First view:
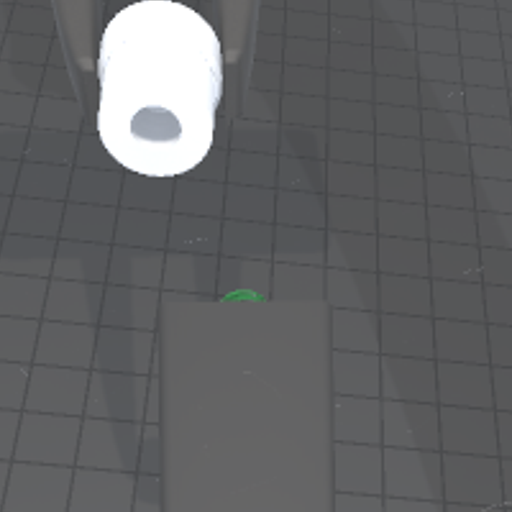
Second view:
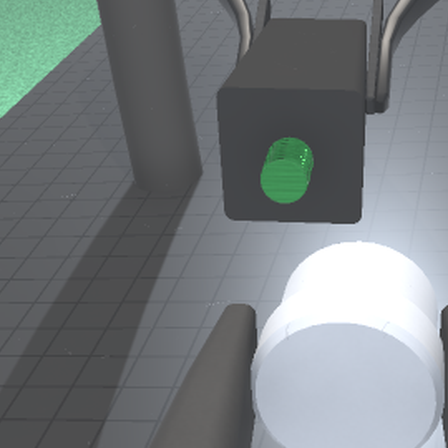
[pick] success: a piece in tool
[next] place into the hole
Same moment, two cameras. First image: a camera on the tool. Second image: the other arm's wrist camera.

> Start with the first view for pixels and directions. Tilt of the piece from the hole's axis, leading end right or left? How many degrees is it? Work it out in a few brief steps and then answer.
Leading end at [243, 306]
30 mm back along its center line: [245, 435]
If it were straight, that would be at [241, 435]
The difference has a component of 4.7 px right
At about 5.59 px/mm, that's 4.7 / 5.59 = 0.8 mm
Its tail end leans asin(0.8 / 30) = 2° that way, so its leading end points left
=> 2 deg left

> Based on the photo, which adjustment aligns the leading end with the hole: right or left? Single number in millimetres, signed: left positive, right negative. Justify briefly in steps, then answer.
Leading end at [243, 306], hole at [155, 128]
Gap along the axis ≈ 49.6 mm
Pushed straight in, it lands at [247, 132]
Its miss has a component of 91.8 px right
Scale that way ≈ 4.61 px/mm
Offset = 91.8 / 4.61 = 19.9 mm
=> +19.9

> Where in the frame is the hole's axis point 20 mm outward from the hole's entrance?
[150, 194]

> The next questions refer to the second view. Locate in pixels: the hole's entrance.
[360, 310]

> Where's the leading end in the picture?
[283, 182]

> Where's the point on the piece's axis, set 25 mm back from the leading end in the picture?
[297, 136]

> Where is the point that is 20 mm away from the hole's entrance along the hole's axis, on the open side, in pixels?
[369, 252]

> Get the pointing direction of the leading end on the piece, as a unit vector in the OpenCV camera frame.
[-0.07, 0.54, -0.84]

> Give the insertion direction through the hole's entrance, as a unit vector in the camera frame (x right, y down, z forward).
[-0.10, 0.54, -0.84]

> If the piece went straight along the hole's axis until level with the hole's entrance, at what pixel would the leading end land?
[237, 308]

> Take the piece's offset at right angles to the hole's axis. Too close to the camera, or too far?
Too far.
